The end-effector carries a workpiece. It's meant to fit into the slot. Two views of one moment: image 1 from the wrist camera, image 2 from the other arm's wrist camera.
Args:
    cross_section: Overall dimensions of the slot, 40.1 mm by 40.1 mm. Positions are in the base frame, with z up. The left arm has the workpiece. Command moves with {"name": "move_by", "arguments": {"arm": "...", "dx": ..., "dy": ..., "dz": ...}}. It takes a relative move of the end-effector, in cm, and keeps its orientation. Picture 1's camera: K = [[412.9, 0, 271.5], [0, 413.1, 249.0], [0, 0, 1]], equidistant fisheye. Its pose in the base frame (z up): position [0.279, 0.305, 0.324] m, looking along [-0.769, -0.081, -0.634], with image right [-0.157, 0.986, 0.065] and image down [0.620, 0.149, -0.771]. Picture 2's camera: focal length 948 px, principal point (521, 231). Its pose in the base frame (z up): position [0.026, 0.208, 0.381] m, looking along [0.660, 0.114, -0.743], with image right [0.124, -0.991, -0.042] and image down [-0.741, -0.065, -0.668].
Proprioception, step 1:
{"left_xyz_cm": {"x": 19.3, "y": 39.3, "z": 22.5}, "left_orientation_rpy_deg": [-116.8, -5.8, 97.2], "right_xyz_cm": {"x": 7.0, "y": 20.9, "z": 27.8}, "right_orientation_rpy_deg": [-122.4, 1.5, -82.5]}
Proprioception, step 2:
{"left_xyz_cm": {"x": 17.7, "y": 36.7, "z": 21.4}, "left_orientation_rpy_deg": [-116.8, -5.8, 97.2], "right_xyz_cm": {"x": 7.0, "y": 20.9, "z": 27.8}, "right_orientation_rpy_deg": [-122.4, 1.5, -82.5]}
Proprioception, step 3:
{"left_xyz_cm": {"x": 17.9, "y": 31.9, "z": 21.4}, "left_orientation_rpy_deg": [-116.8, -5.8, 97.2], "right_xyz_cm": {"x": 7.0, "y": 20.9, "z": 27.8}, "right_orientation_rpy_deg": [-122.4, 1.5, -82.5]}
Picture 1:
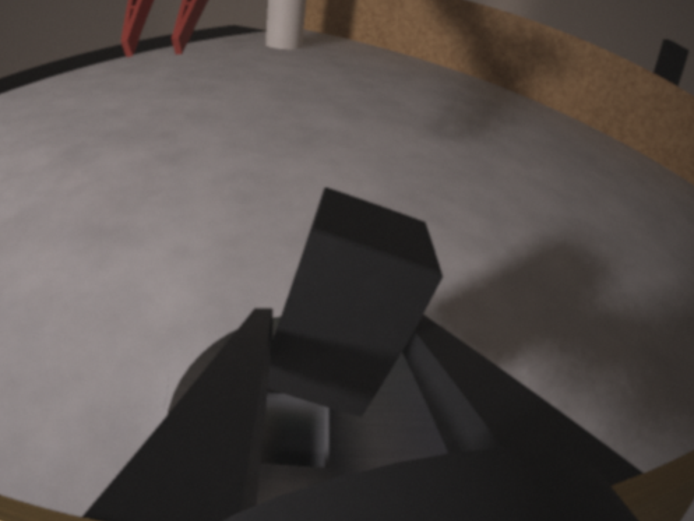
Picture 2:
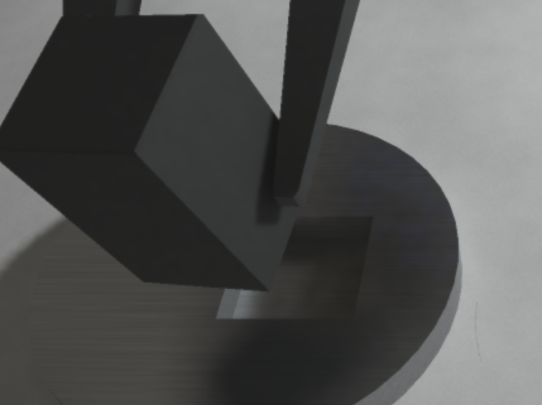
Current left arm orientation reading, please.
[-116.8, -5.8, 97.2]
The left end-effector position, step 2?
{"x": 17.7, "y": 36.7, "z": 21.4}
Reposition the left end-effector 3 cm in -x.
{"name": "move_by", "arguments": {"arm": "left", "dx": -3.0, "dy": 0.0, "dz": 0.0}}
